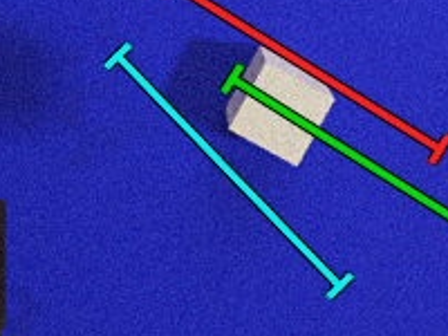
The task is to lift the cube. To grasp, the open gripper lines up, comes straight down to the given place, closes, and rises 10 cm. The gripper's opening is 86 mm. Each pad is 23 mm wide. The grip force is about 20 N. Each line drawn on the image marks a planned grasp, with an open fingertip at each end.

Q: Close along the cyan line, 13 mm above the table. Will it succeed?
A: No
